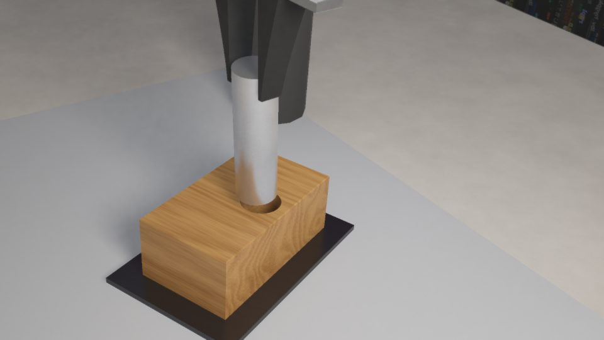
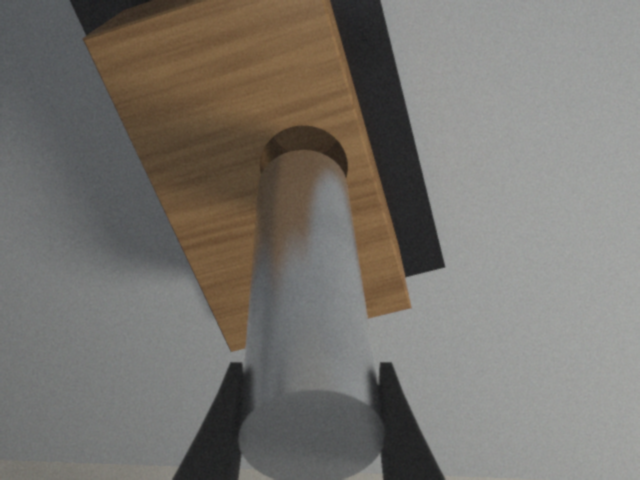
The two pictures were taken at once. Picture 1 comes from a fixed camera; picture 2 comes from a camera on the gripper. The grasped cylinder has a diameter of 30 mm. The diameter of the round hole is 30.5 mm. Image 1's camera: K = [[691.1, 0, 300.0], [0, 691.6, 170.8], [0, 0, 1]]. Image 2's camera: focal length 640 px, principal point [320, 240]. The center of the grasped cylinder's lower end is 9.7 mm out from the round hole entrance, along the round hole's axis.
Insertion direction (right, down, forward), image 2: [0.00, -0.49, 0.87]
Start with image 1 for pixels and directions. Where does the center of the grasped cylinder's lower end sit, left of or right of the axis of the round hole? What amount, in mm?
3.3 mm left
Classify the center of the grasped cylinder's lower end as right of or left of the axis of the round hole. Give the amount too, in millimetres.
3.3 mm left
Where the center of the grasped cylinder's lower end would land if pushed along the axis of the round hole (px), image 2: [303, 178]
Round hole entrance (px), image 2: [303, 167]
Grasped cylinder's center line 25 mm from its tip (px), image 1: [256, 164]
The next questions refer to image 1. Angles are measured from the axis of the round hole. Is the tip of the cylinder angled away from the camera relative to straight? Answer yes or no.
yes
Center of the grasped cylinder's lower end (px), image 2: [302, 190]
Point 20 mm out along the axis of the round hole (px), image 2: [302, 192]
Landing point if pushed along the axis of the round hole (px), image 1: [255, 202]
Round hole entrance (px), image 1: [260, 201]
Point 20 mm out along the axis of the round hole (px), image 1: [261, 178]
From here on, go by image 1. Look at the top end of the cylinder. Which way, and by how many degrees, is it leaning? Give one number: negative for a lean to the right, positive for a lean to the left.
+2°
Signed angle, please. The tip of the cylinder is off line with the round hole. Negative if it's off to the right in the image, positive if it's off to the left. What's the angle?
-2°
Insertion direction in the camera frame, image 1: [-0.07, 0.84, 0.54]
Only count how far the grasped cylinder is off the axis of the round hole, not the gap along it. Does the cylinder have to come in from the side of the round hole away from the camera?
No
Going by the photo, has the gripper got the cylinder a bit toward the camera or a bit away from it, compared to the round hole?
A bit toward the camera, 2.4 mm.
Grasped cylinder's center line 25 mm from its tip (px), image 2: [304, 231]
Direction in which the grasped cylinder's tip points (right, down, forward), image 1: [-0.03, 0.79, 0.61]
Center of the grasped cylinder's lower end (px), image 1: [256, 191]
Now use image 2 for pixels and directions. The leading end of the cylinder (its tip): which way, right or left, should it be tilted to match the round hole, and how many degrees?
Right, 3°
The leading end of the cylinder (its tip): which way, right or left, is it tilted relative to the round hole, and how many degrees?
Left, 3°
